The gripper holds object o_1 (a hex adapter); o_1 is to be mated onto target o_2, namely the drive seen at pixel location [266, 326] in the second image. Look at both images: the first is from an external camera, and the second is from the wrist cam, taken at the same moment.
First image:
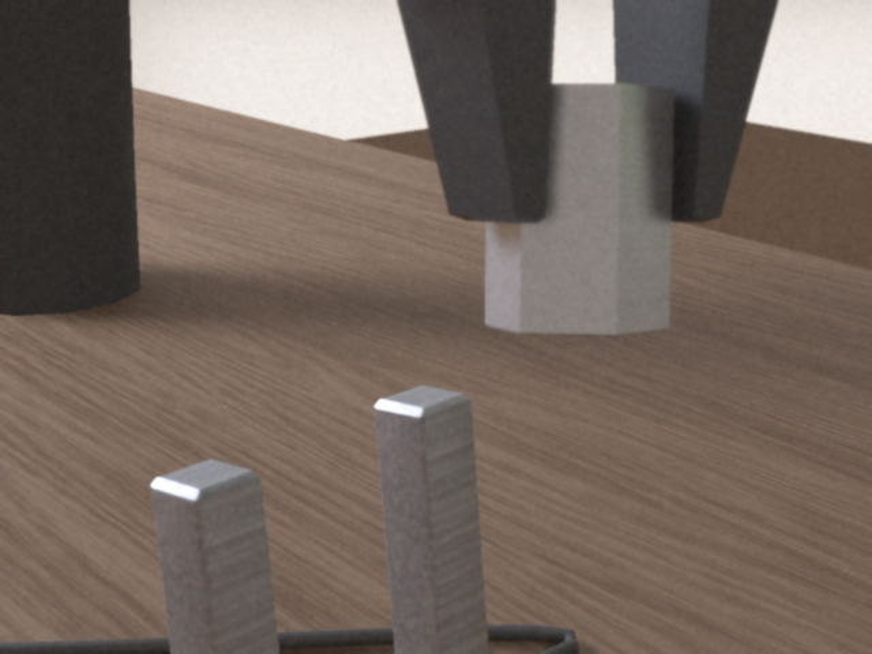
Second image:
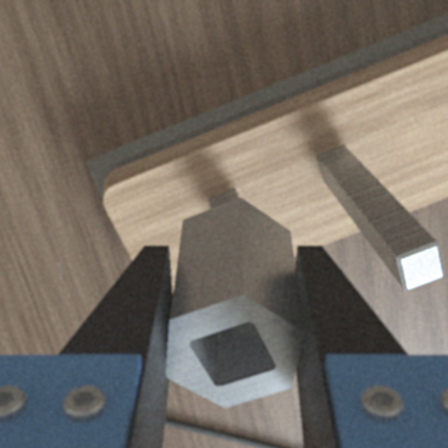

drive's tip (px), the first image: (422, 396)

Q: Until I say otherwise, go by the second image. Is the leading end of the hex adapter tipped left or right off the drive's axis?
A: right

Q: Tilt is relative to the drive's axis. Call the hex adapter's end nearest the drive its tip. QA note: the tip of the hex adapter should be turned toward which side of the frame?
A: Left
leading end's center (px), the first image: (576, 328)
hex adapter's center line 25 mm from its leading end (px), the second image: (233, 341)
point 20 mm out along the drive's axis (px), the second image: (285, 383)
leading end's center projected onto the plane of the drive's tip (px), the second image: (224, 222)

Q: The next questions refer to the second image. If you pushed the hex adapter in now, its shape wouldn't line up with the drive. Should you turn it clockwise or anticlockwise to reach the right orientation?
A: Turn it clockwise.
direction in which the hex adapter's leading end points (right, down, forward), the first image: [-0.01, 1.00, 0.09]
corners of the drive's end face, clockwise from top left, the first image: (379, 399), (422, 385), (465, 393), (422, 408)

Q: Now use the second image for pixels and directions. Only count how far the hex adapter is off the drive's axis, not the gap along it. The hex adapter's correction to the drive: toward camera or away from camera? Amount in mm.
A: Away from camera, 27.0 mm.

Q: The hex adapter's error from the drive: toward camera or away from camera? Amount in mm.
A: Toward camera, 27.0 mm.
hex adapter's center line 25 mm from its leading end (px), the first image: (579, 115)
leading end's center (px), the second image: (233, 250)
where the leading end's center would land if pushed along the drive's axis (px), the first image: (581, 429)

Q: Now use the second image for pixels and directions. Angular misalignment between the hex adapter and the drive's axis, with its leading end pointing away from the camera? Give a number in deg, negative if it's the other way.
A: -3
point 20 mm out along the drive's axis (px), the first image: (410, 247)

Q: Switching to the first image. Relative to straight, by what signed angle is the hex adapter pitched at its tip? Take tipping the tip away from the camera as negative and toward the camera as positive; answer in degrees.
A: +9°

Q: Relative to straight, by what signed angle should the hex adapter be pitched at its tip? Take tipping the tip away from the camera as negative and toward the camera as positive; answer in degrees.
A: -9°

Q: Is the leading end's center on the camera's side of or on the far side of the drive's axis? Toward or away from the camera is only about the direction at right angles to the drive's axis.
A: camera's side
